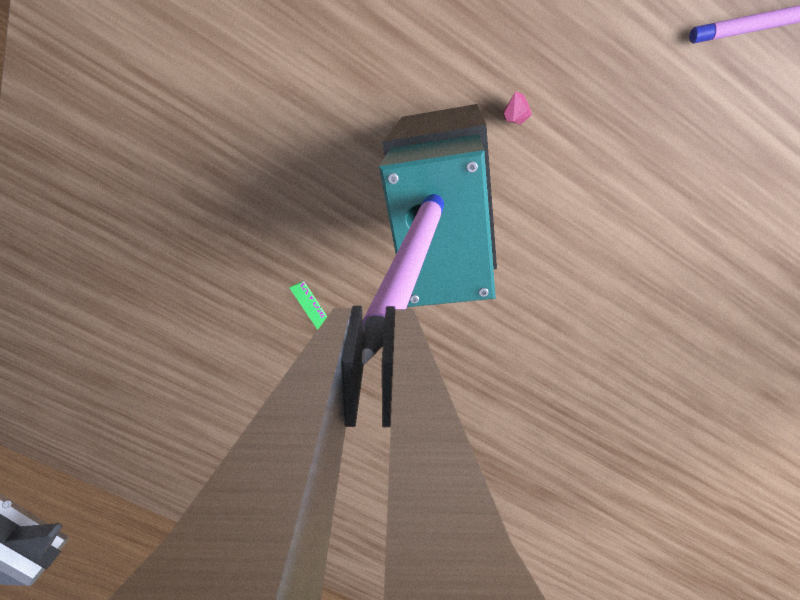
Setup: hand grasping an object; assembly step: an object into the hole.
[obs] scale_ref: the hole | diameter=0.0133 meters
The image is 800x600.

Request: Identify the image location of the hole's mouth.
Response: x=421, y=219
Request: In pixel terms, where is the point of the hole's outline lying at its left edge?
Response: x=406, y=217
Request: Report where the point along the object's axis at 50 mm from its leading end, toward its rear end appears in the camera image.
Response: x=413, y=250
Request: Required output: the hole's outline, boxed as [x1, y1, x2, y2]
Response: [406, 204, 436, 233]
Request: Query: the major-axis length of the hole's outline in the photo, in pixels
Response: 30 px
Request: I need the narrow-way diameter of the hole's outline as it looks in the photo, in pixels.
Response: 29 px
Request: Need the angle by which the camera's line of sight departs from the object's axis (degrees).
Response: 19°
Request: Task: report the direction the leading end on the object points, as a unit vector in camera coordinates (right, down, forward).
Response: [0.20, -0.49, 0.85]
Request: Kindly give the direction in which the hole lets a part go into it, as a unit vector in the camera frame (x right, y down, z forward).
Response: [0.10, -0.48, 0.87]
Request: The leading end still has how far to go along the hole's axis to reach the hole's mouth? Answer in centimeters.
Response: 0.2 cm
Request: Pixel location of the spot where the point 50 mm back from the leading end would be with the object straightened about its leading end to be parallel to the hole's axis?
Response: x=428, y=248
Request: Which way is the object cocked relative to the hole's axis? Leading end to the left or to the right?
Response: right
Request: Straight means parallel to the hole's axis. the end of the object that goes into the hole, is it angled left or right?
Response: right
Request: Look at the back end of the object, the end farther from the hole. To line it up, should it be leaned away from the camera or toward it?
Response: Toward it
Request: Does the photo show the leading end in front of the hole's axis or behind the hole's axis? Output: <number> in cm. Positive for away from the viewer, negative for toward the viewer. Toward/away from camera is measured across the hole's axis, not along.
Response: -0.8
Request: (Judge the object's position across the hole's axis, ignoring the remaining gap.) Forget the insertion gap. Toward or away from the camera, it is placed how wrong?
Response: Too much toward the camera
